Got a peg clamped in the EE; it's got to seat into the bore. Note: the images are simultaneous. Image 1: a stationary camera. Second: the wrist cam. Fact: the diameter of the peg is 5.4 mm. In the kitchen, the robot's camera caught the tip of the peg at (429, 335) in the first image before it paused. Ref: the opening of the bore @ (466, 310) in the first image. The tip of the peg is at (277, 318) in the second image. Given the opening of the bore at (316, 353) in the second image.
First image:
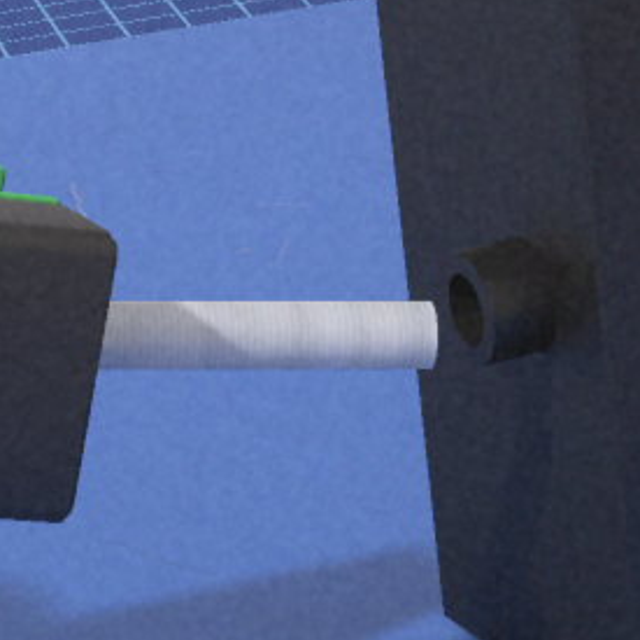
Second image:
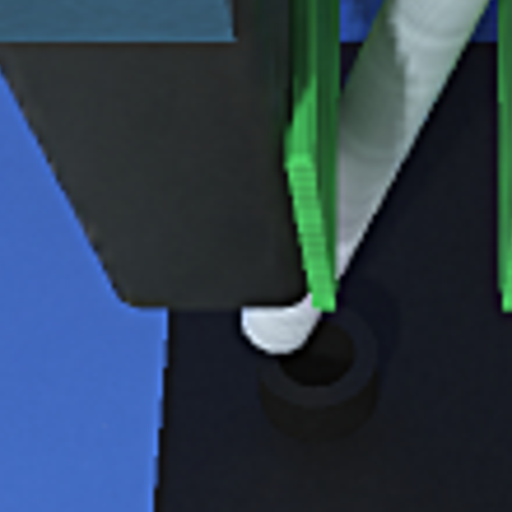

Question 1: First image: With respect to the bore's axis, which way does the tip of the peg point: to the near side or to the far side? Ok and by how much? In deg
Near side, 10°
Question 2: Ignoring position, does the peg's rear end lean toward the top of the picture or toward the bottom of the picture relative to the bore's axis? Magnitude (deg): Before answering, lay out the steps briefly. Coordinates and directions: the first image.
Tip at (429, 335)
20 mm back along its center line: (180, 335)
If it were straight, that would be at (199, 393)
The difference has a component of 61.0 px toward the top of the picture
At about 12.83 px/mm, that's 61.0 / 12.83 = 4.8 mm
Its rear end leans asin(4.8 / 20) = 14° that way, so its tip points toward the bottom of the picture
Answer: Up, 14°
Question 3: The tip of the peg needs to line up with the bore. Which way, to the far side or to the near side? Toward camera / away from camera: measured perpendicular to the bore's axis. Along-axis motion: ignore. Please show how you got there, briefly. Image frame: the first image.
The first image: tip at (429, 335), bore at (466, 310)
The second image: tip at (277, 318), bore at (316, 353)
Let g be the gap along the axis, d the offset away from the first image's camera, and s the offset downward in the first image
s ≈ 1.2 mm
In the first image it looks 3.3 mm out along the axis: 0.91 g + 0.41 d = 3.3
In the second image it looks -2.8 mm across the axis (right is positive): 0.96 d - 0.26 s = -2.8
Solving: g = 4.8 mm, d = -2.6 mm
Answer: Far side
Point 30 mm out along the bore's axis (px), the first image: (123, 397)
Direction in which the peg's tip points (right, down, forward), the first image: [0.99, 0.00, 0.11]
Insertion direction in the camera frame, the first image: [0.93, -0.22, 0.29]
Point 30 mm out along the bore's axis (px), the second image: (300, 122)
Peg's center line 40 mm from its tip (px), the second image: (396, 79)
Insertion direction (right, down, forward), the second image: [0.00, 0.61, 0.79]
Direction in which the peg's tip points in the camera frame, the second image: [-0.23, 0.45, 0.86]
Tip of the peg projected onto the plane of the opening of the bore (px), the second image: (280, 350)
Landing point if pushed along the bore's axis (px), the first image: (482, 321)
